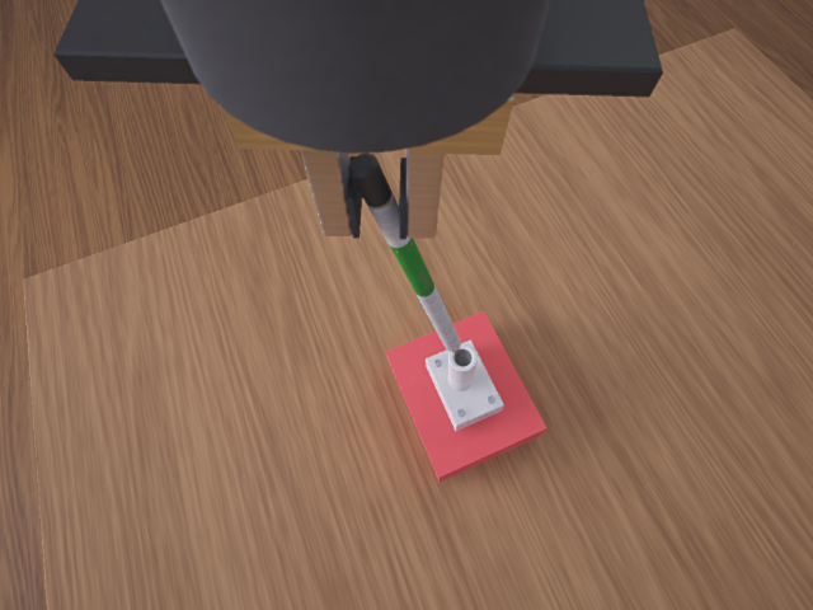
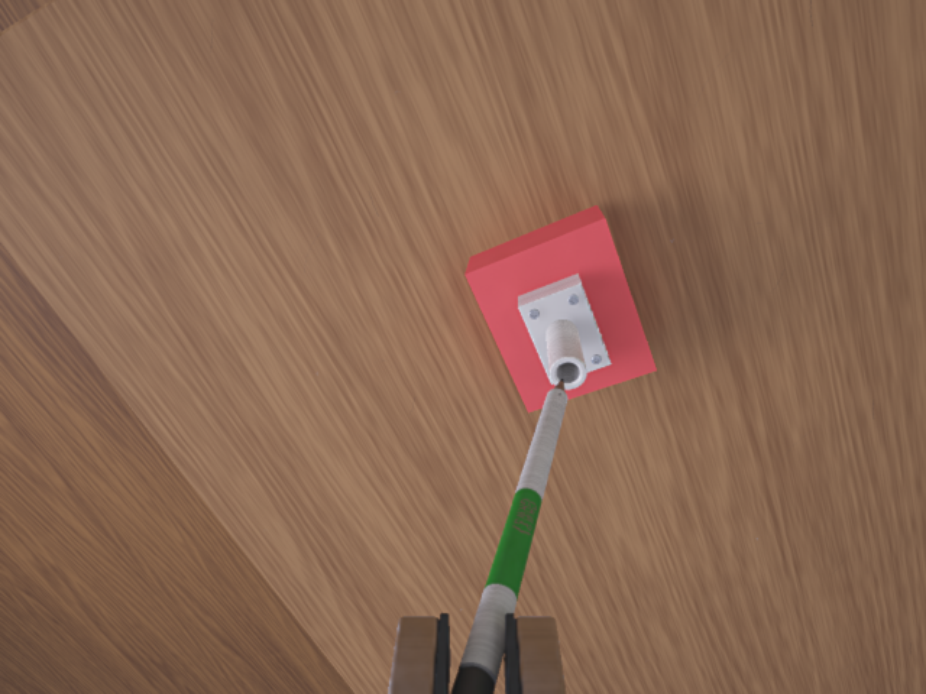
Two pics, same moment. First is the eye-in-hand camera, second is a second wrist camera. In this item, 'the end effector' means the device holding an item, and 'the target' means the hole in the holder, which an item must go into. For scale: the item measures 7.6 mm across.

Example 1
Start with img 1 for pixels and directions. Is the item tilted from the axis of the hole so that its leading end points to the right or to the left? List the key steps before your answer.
Leading end at (458, 354)
50 mm back along its center line: (436, 312)
If it were straight, that would be at (461, 312)
The difference has a component of 24.5 px to the left
At about 2.52 px/mm, that's 24.5 / 2.52 = 9.7 mm
Its back end leans asin(9.7 / 50) = 11° that way, so its leading end points to the right
=> right
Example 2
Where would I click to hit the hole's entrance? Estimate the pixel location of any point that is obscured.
(463, 357)
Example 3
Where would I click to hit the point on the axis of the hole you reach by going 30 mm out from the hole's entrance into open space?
(465, 334)
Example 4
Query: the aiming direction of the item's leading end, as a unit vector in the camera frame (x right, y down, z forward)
[0.24, 0.42, 0.88]
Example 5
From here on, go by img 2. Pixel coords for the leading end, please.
(562, 379)
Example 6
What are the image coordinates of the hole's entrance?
(568, 373)
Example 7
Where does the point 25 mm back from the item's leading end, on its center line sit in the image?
(552, 412)
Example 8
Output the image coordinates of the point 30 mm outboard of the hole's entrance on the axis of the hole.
(575, 415)
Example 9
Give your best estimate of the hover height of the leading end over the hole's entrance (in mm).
4.4
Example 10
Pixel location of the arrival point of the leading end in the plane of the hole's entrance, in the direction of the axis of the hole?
(561, 374)
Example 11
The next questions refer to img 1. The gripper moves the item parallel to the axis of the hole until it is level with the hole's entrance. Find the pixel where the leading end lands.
(457, 357)
